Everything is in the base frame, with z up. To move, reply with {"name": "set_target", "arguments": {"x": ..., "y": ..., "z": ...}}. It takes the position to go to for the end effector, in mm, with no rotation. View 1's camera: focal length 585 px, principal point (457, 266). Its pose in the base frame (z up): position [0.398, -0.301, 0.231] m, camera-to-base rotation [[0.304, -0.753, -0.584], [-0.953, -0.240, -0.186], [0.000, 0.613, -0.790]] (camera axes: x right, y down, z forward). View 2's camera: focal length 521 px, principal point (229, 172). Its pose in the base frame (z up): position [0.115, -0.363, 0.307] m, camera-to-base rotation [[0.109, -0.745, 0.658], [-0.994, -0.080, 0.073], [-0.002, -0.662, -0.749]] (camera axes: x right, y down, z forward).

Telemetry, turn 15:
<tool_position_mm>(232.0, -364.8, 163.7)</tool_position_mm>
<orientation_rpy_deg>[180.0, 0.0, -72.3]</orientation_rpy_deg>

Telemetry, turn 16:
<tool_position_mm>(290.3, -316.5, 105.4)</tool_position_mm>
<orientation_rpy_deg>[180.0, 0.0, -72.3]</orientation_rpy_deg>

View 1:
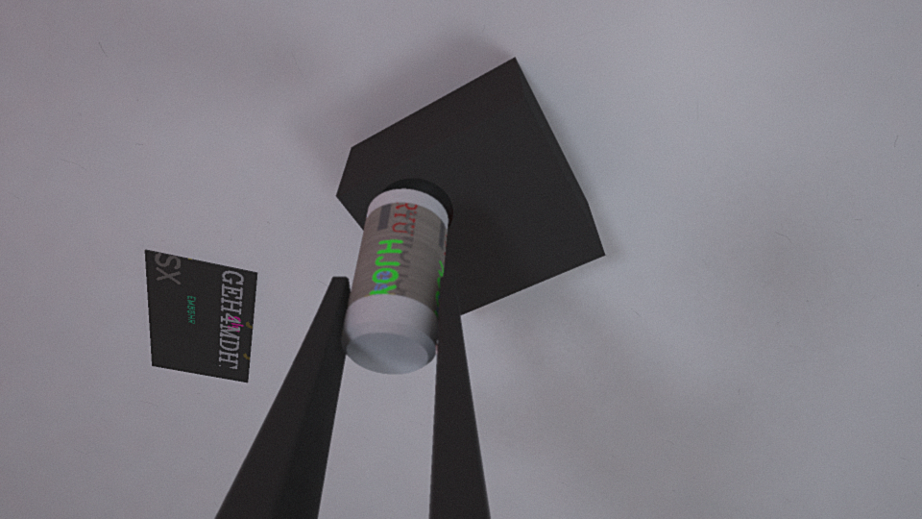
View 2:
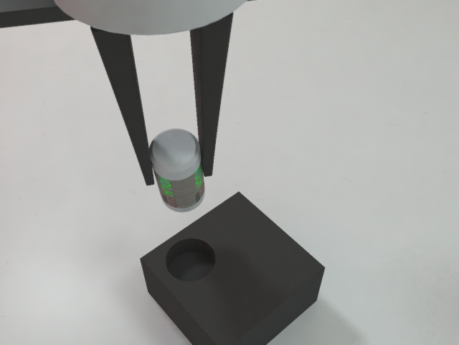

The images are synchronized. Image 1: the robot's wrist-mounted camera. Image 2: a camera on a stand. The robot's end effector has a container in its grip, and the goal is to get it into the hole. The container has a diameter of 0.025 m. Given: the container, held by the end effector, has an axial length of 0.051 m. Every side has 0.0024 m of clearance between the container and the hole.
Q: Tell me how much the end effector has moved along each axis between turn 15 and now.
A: (58.3, 48.3, -58.3)

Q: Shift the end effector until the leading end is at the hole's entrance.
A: {"name": "set_target", "arguments": {"x": 269.2, "y": -322.0, "z": 70.3}}

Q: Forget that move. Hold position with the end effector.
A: {"name": "set_target", "arguments": {"x": 290.3, "y": -316.5, "z": 105.4}}
